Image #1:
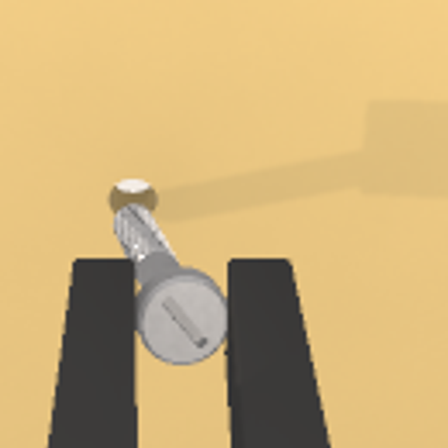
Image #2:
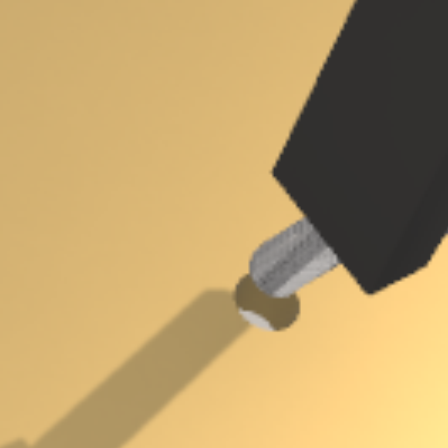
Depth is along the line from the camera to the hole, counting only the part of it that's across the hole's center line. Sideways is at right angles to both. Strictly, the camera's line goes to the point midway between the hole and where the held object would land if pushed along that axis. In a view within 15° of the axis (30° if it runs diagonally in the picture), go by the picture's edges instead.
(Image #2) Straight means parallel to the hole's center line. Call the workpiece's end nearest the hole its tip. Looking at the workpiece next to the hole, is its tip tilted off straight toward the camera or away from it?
Its tip is tilted off away from the camera.
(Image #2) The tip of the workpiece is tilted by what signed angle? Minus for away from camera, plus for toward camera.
-16°
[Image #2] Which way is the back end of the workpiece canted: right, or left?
It's canted right.
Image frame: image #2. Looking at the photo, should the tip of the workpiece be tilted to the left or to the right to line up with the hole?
To the right.
